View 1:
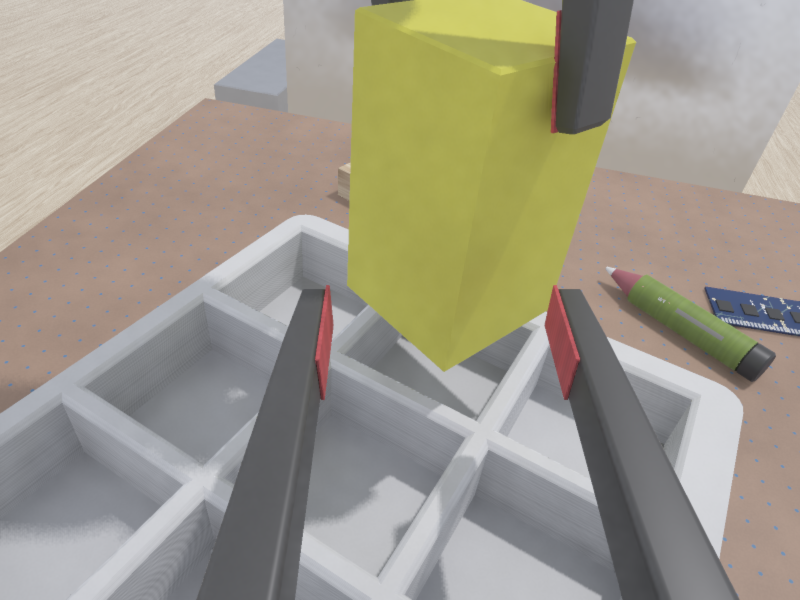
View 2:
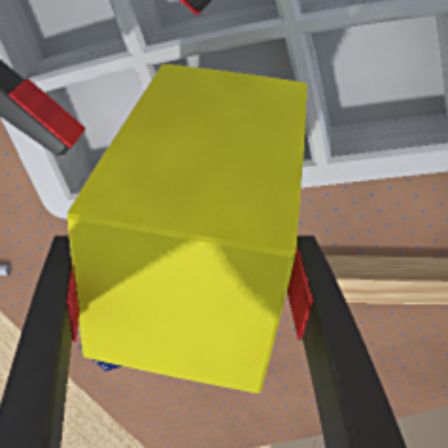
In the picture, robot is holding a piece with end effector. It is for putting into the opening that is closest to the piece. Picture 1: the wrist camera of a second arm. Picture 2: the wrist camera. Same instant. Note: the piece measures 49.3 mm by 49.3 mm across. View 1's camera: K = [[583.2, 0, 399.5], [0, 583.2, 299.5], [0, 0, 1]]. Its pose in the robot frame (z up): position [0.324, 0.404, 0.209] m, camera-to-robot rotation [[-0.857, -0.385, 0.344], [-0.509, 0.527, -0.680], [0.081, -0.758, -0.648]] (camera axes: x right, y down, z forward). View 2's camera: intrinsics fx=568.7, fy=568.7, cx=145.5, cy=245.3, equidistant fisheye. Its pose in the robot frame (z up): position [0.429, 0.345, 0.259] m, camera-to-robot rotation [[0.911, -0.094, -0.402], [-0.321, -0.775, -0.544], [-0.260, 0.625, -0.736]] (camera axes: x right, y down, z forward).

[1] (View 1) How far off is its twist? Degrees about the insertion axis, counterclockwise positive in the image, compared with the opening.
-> -20

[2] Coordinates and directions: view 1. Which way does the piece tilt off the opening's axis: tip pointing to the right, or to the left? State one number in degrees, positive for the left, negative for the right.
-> 0
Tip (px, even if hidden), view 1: (447, 299)
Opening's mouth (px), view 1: (443, 338)
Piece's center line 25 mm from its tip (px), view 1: (457, 240)
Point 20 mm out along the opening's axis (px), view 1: (450, 296)
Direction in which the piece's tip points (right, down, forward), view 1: [-0.08, 0.76, 0.65]
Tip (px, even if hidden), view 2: (229, 134)
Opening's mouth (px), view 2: (234, 113)
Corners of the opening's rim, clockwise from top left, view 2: (151, 66), (284, 39), (312, 161), (190, 178)
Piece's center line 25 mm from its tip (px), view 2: (218, 170)
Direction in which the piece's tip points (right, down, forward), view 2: [0.26, -0.62, 0.74]
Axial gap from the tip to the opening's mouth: 18.8 mm
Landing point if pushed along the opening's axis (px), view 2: (235, 112)
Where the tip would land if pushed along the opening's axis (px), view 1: (440, 338)

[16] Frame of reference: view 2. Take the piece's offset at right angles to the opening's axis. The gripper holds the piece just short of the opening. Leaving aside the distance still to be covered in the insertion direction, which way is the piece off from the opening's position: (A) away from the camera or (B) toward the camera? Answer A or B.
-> B

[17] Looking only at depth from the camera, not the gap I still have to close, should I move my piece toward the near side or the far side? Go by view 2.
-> Toward the far side.
